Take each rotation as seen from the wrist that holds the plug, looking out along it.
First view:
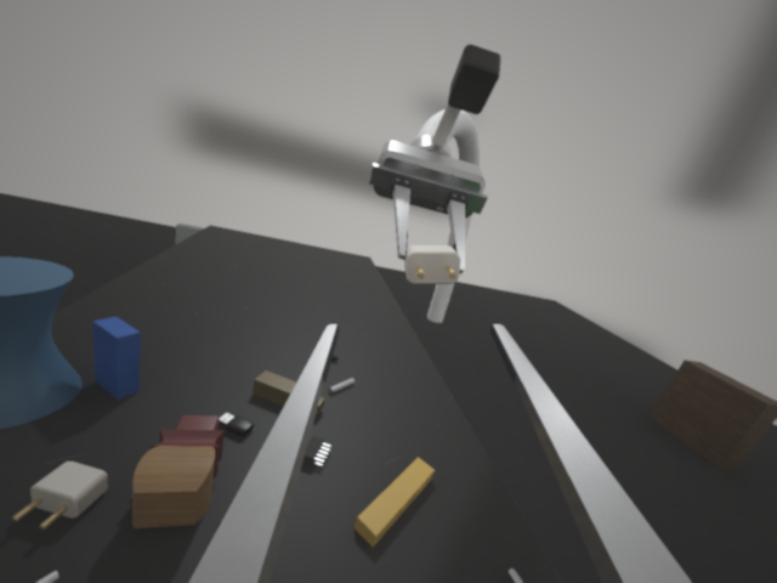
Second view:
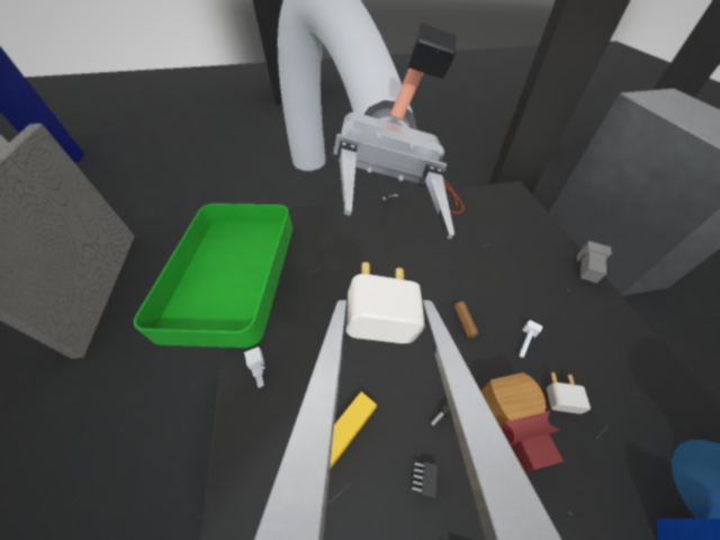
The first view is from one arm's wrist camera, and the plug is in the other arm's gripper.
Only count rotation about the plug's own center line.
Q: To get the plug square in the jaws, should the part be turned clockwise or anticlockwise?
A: Anticlockwise

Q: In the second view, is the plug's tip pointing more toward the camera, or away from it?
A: Away
